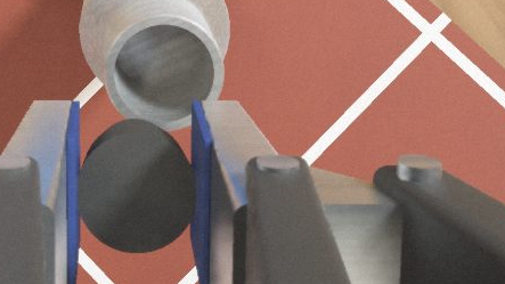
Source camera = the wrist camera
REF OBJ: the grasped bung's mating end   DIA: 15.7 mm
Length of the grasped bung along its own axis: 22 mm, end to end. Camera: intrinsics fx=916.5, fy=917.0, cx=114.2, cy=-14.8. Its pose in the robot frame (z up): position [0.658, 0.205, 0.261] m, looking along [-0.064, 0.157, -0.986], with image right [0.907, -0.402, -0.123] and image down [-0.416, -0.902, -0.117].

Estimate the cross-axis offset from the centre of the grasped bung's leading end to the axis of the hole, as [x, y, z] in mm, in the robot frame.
[9.8, 8.7, 2.6]

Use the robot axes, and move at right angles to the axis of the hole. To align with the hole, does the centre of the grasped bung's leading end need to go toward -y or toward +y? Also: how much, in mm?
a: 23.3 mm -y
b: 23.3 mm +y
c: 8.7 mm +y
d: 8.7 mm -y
c

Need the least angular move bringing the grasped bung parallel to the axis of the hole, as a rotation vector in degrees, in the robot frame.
[6, -3, -1]

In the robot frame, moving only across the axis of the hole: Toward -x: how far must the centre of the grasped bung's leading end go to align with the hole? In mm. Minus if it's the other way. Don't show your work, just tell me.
-9.8
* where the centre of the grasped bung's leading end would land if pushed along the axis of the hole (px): (133, 145)

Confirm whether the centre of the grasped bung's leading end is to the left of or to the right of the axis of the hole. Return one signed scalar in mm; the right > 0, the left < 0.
-6.6

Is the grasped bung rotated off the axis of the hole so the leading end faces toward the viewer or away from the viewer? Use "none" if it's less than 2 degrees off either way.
away

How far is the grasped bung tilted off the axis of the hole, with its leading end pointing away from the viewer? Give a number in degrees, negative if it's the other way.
+7
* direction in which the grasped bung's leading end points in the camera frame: [0.00, -0.03, 1.00]

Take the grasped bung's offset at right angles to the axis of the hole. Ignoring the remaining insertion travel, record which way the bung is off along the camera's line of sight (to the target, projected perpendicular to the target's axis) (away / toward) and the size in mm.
Away, 11.6 mm

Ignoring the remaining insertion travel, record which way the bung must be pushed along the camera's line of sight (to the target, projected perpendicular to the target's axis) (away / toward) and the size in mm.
Toward, 11.6 mm
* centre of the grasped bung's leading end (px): (134, 157)
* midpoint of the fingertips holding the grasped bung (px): (135, 169)
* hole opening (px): (164, 73)
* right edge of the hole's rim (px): (213, 67)
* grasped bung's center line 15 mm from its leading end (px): (135, 180)
